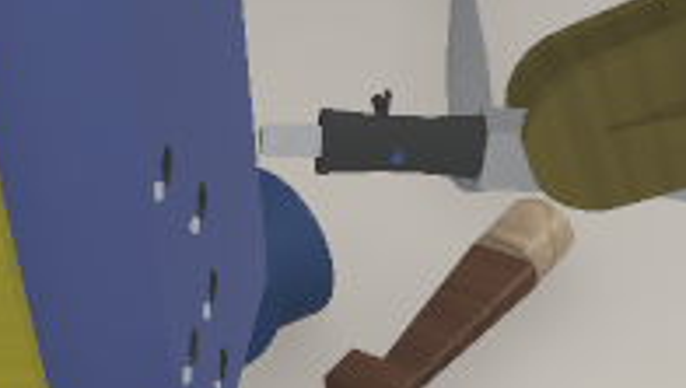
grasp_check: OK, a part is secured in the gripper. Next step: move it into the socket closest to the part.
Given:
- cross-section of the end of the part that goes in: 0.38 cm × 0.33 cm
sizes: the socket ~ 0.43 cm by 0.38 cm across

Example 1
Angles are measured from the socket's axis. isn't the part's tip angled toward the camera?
yes

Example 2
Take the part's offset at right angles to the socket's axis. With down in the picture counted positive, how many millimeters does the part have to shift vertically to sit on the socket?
3 mm

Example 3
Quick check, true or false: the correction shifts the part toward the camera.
False
